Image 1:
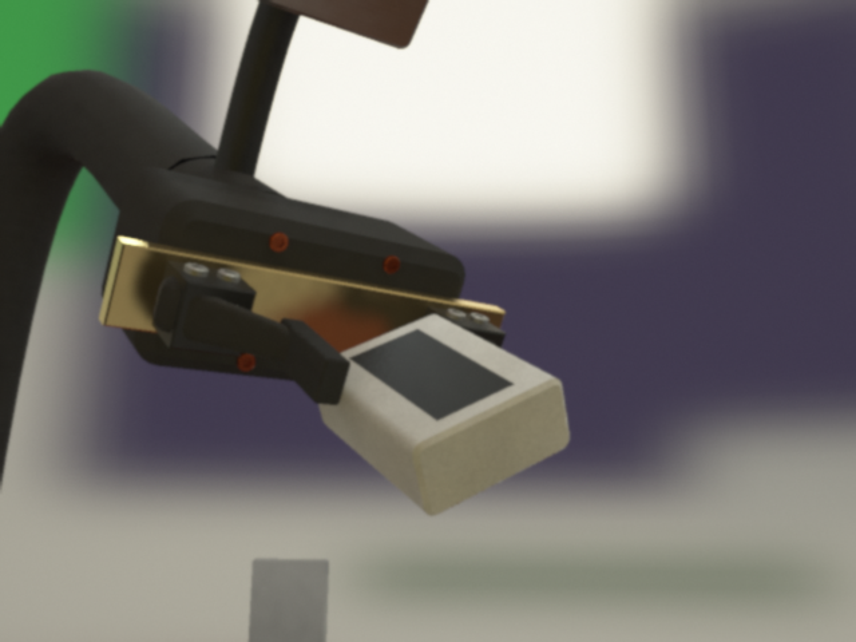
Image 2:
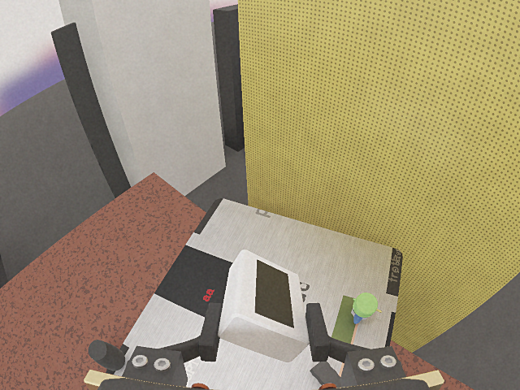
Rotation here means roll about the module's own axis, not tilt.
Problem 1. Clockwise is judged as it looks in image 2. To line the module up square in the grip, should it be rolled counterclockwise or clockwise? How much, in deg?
counterclockwise, 30°
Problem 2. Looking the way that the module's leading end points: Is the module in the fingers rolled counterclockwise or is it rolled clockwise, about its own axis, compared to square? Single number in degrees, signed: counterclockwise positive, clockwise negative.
-30
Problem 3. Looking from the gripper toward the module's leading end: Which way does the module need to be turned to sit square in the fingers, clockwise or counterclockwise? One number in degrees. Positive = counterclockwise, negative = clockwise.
30
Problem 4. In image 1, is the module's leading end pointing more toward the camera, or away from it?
toward
